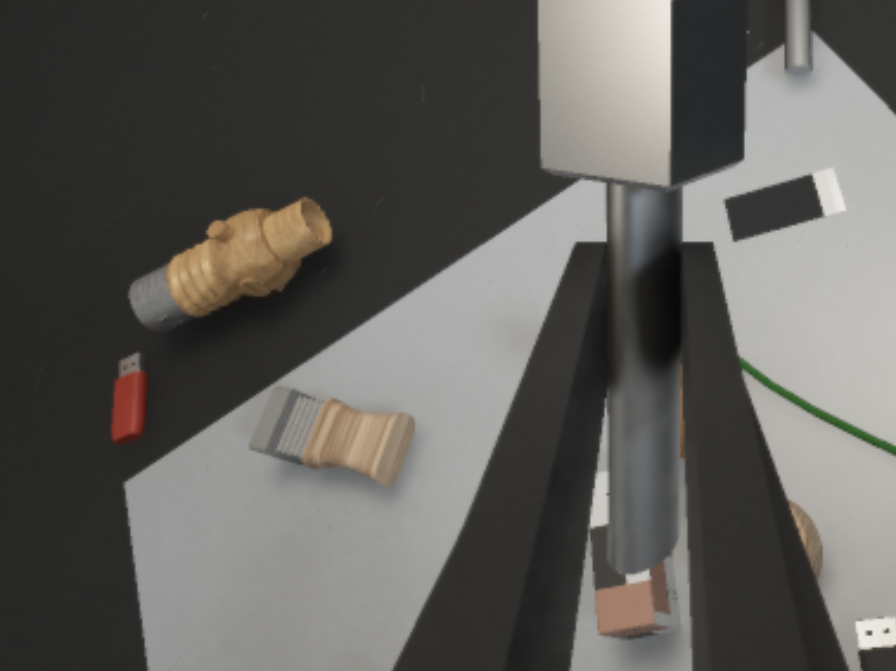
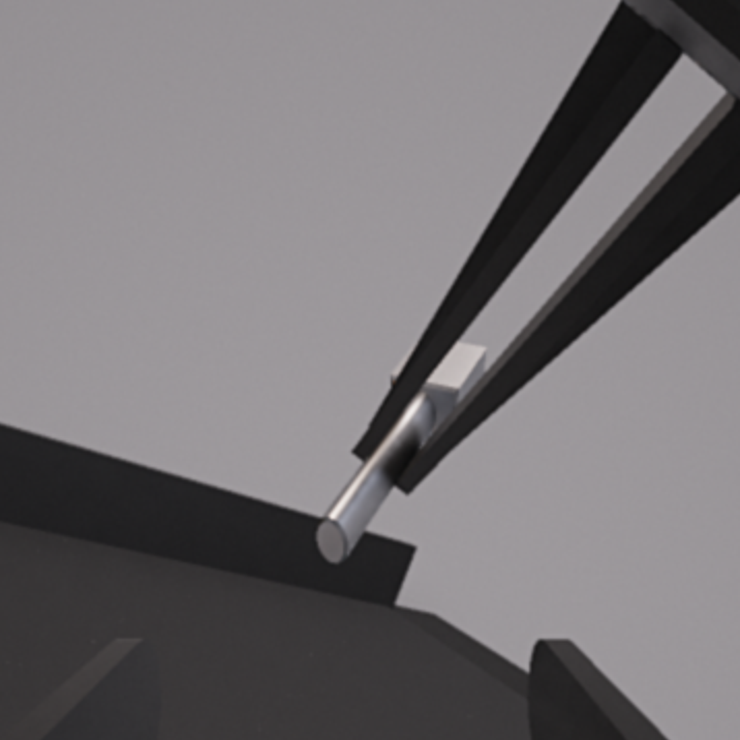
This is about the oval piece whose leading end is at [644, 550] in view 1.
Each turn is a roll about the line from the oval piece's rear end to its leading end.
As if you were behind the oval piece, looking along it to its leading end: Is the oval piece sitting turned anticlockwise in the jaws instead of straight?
No
